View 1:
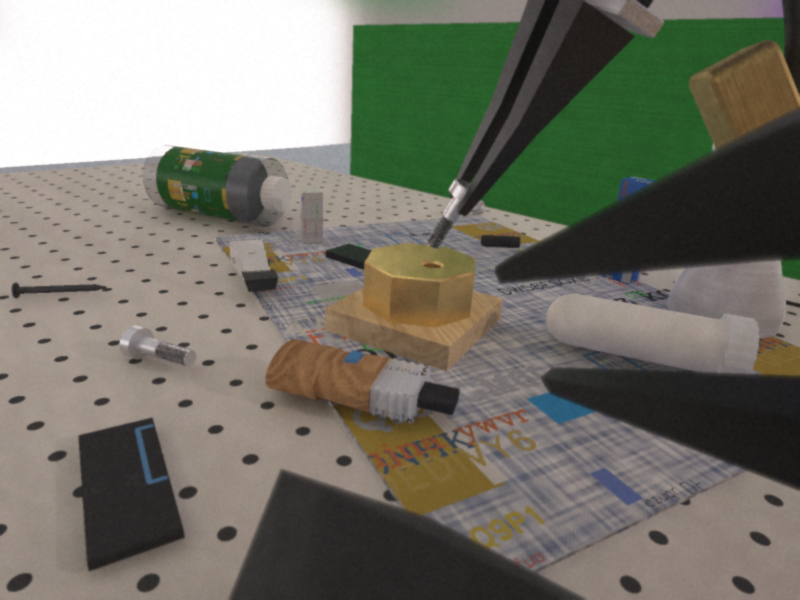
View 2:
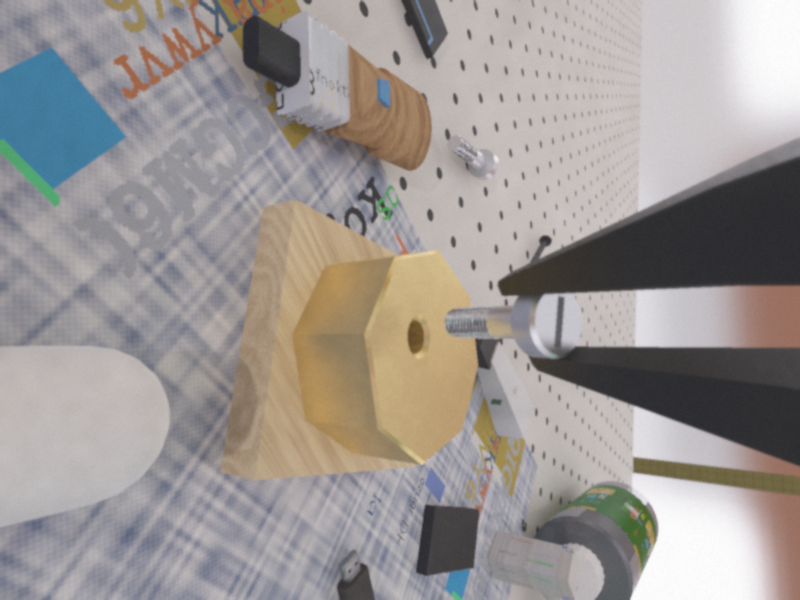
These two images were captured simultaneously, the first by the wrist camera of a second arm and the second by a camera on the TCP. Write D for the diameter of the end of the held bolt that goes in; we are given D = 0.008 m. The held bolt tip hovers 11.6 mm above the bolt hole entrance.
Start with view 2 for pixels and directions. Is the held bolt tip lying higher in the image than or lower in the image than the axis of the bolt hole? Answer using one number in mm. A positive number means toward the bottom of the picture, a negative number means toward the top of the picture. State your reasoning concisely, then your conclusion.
Tip at [455, 322], bolt hole at [419, 336]
Gap along the axis ≈ 11.6 mm
Pushed straight in, it lands at [418, 323]
Its miss has a component of 13.1 px toward the top of the picture
Scale that way ≈ 3.57 px/mm
Offset = 13.1 / 3.57 = 3.7 mm
Final answer: -3.7
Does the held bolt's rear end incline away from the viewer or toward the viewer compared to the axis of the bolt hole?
toward
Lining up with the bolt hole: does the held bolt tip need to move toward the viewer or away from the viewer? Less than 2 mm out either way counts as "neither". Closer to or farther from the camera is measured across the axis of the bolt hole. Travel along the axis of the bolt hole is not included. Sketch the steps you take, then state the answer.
View 2: tip at [455, 322], bolt hole at [419, 336]
View 1: tip at [432, 245], bolt hole at [432, 264]
Let g be the gap along the axis, d the offset away from view 2's camera, and s the offset downward in view 2
s ≈ -3.7 mm
In view 2 it looks 9.7 mm out along the axis: 0.85 g + 0.53 d + 0.01 s = 9.7
In view 1 it looks -0.7 mm across the axis (right is positive): -0.97 d + 0.25 s = -0.7
Solving: g = 11.6 mm, d = -0.2 mm
Final answer: neither
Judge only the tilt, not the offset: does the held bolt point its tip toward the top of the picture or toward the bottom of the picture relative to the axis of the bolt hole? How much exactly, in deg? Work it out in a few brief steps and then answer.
Tip at [455, 322]
30 mm back along its center line: [538, 321]
If it were straight, that would be at [570, 319]
The difference has a component of 2.1 px toward the bottom of the picture
At about 4.48 px/mm, that's 2.1 / 4.48 = 0.5 mm
Its rear end leans asin(0.5 / 30) = 1° that way, so its tip points toward the top of the picture
Final answer: up, 1°
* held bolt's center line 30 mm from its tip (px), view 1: [462, 196]
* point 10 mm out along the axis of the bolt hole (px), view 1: [433, 246]
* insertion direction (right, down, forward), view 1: [-0.05, 0.92, 0.40]
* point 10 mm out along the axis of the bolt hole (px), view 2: [450, 336]
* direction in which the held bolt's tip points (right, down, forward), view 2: [-0.50, 0.05, 0.87]
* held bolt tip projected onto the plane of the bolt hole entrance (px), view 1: [430, 266]
